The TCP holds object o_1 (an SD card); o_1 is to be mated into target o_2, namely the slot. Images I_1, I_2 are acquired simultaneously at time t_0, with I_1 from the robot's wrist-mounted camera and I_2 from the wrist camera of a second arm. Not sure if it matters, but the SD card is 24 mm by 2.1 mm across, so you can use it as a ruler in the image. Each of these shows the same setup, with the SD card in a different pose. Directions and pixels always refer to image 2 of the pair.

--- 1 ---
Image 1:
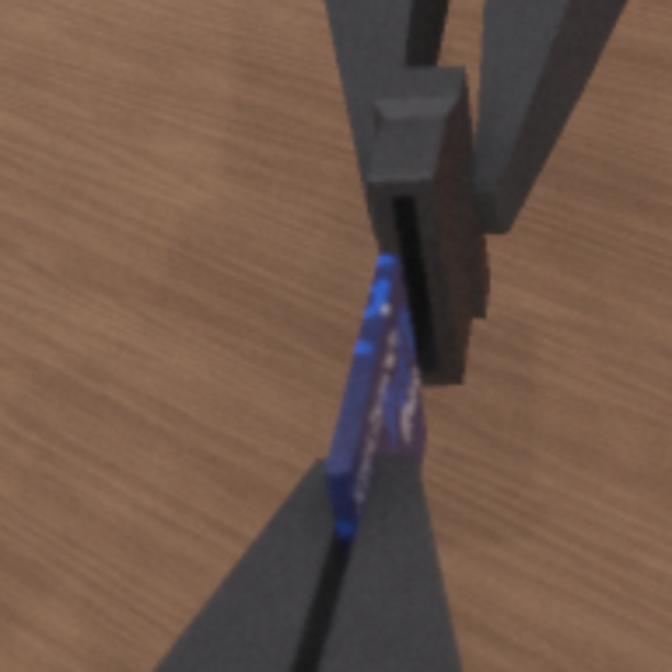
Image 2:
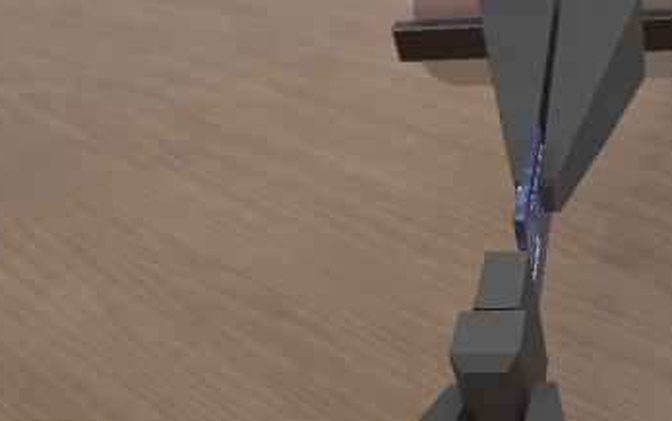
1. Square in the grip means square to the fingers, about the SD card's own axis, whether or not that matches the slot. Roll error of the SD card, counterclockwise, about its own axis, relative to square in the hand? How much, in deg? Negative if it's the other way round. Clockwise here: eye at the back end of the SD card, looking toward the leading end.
0

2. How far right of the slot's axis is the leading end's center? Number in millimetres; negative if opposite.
0.0

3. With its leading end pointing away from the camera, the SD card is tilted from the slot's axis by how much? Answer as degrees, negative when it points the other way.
0

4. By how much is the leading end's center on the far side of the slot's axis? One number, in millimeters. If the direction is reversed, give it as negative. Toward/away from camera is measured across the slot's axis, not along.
0.0

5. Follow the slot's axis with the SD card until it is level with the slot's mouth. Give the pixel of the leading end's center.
(519, 308)

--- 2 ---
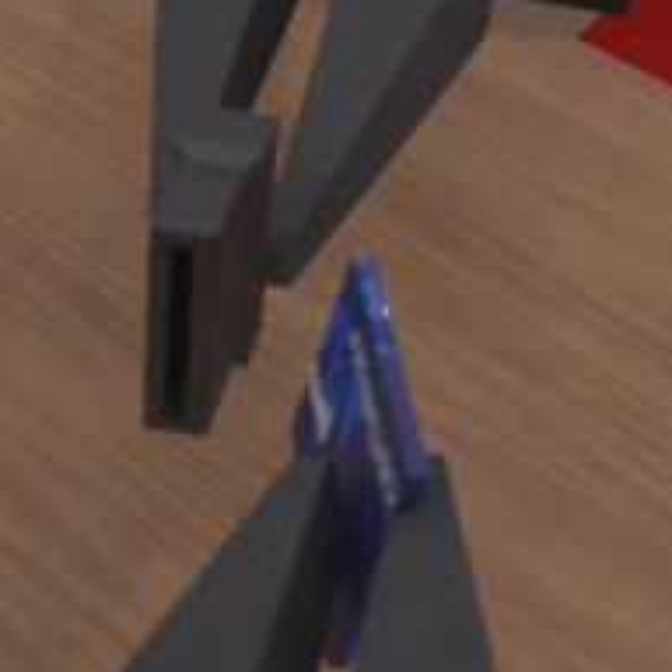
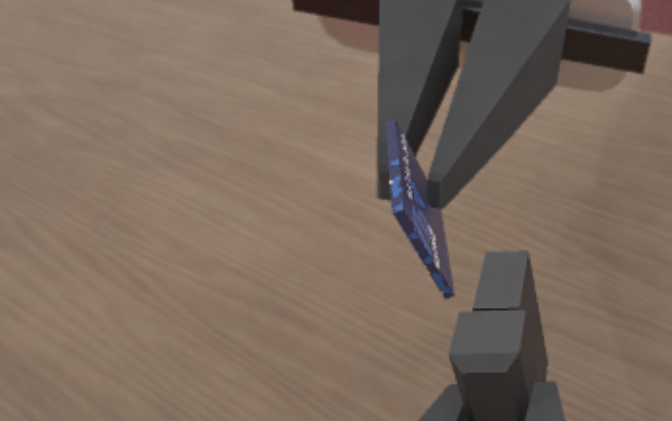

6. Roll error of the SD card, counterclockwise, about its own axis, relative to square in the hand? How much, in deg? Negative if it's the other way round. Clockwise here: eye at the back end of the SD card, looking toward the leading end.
-26

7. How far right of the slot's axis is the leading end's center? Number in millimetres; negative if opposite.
-18.9

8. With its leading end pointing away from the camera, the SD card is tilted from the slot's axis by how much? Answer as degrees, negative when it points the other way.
-6

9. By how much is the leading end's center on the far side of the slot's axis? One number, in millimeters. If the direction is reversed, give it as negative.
-1.1

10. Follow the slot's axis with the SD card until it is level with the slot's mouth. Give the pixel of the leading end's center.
(417, 282)

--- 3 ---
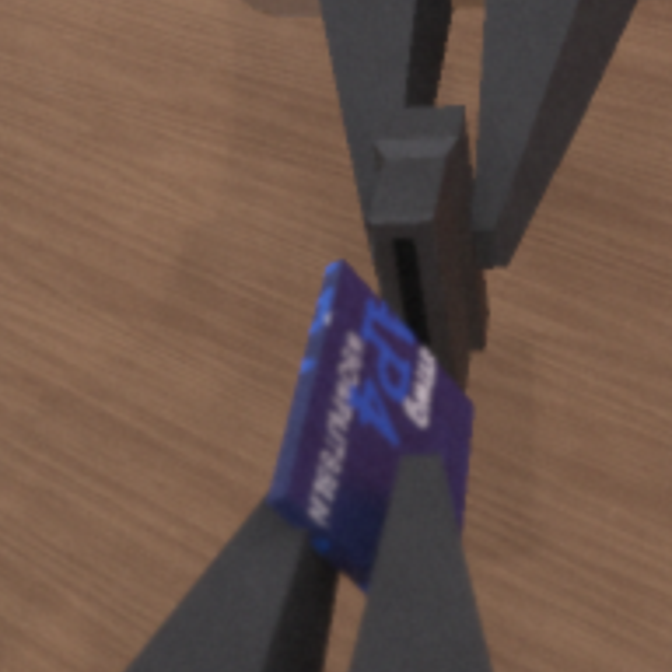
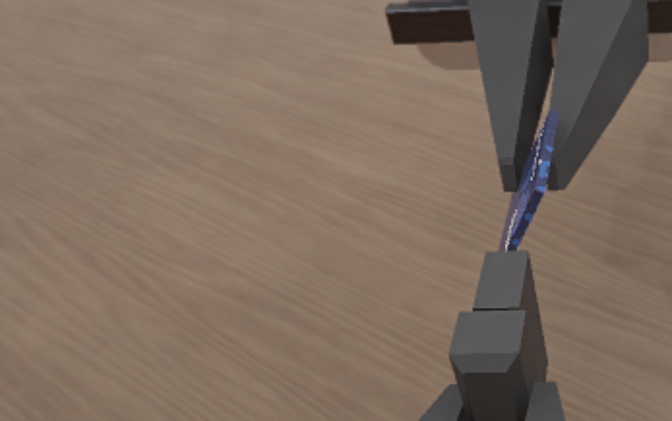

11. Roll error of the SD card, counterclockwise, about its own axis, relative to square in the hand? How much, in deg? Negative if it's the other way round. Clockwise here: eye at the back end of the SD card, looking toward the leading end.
28

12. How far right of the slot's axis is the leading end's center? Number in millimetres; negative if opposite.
-2.7

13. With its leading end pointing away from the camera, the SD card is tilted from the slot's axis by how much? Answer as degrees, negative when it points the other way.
-4

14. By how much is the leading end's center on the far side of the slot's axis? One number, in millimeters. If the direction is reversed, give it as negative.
-6.6

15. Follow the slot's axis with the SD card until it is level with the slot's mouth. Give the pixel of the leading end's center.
(508, 280)

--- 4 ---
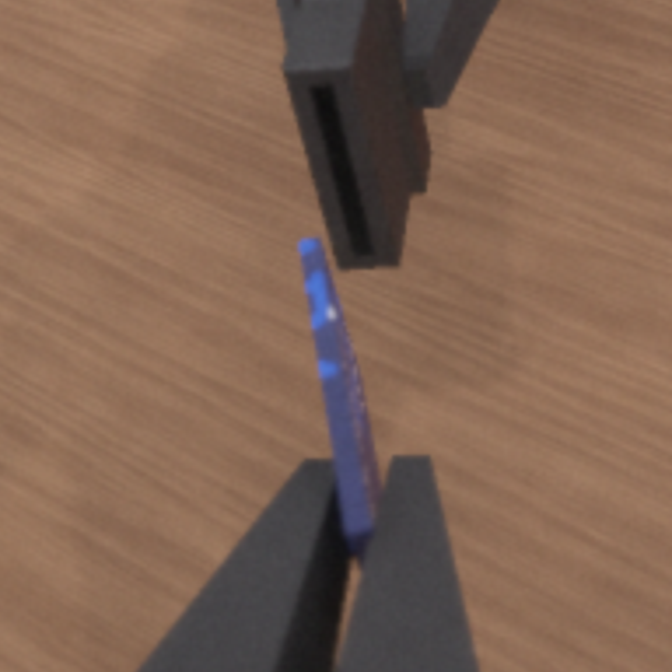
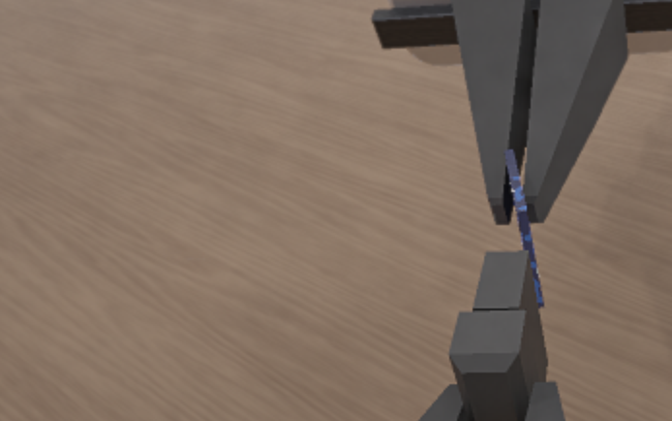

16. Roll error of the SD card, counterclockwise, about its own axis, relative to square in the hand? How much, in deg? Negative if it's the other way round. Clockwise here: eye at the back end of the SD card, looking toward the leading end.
-1

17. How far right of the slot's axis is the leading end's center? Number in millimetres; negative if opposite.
0.8

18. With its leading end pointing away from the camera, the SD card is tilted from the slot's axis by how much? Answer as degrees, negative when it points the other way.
-14

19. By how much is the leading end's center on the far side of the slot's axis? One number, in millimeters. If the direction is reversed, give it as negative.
4.1

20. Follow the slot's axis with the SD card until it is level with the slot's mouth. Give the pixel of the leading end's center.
(521, 323)
